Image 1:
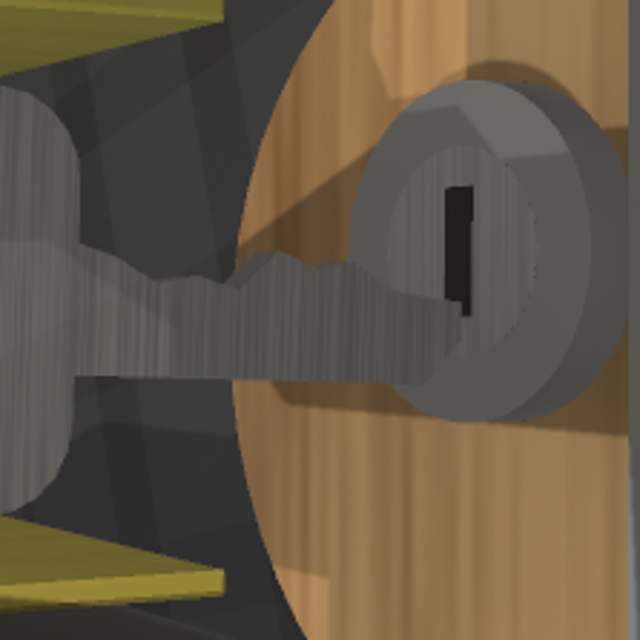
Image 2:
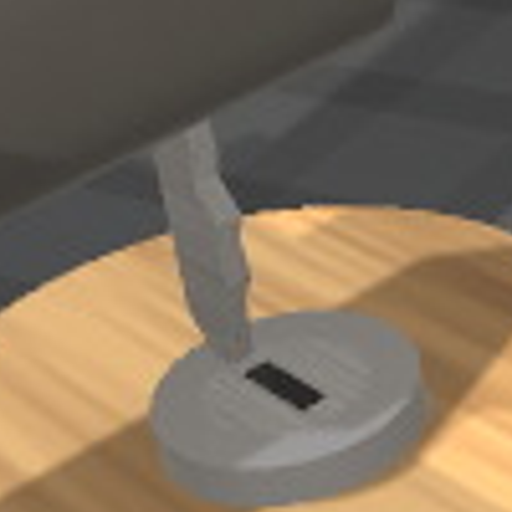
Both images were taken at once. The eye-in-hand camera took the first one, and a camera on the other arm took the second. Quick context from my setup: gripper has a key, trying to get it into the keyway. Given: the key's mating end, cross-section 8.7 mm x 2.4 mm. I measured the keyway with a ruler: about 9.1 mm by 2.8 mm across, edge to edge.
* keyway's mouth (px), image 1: [458, 251]
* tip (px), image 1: [448, 321]
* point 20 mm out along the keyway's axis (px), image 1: [216, 249]
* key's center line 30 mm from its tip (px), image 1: [63, 304]
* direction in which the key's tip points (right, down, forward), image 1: [0.92, 0.04, 0.39]
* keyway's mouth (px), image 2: [284, 385]
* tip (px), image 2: [234, 353]
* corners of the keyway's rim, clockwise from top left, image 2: [241, 374], [266, 360], [328, 396], [302, 412]
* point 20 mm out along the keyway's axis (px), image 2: [236, 183]
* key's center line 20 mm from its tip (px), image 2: [191, 154]
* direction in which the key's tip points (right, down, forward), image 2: [0.08, 0.86, 0.50]
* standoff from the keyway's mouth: 2.1 mm
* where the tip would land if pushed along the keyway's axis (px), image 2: [239, 373]
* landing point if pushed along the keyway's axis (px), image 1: [473, 321]
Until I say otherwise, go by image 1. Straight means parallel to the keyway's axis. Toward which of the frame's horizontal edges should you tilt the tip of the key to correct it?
Toward the top edge
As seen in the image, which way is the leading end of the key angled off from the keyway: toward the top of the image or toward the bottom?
bottom
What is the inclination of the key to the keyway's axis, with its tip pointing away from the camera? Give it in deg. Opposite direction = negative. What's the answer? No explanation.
0
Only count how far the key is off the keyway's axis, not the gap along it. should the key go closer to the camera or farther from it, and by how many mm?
farther from the camera, 1.4 mm
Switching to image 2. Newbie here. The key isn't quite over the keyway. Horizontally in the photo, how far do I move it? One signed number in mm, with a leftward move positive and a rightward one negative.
-3.5 mm
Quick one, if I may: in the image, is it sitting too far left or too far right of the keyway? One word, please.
left
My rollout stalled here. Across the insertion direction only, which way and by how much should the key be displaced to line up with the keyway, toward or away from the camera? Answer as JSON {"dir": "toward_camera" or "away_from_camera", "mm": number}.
{"dir": "toward_camera", "mm": 3.5}
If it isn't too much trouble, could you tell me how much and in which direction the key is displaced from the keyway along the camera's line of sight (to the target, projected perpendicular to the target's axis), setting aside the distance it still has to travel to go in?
3.5 mm away from the camera
